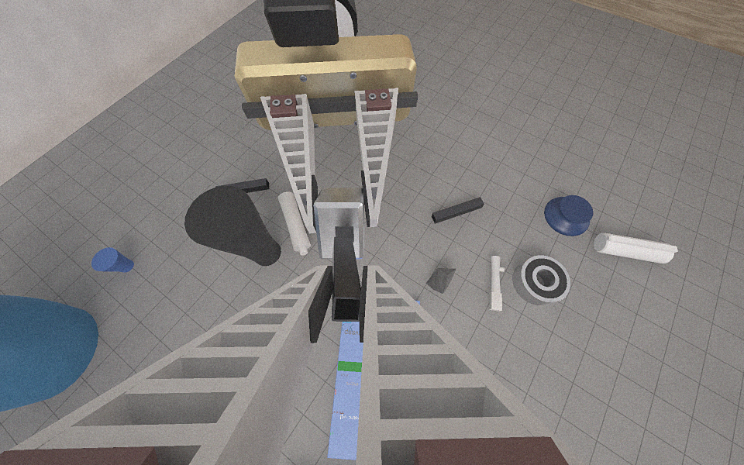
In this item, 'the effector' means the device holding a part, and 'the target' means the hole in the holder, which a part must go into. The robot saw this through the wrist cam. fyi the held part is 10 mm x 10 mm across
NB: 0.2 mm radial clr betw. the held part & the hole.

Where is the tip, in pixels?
(342, 245)
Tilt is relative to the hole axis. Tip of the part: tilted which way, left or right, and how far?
6° to the left
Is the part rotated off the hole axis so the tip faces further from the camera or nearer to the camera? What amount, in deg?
9° further
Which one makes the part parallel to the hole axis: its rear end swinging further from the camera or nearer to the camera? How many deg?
9° further
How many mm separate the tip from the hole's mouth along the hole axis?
12.7 mm
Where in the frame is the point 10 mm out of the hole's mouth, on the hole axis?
(342, 243)
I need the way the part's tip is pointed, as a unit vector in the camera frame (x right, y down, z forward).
[-0.16, -0.34, 0.93]
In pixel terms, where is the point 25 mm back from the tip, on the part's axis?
(344, 266)
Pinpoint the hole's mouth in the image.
(344, 234)
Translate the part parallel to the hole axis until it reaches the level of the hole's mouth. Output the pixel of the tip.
(344, 234)
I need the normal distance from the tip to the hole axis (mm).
0.1
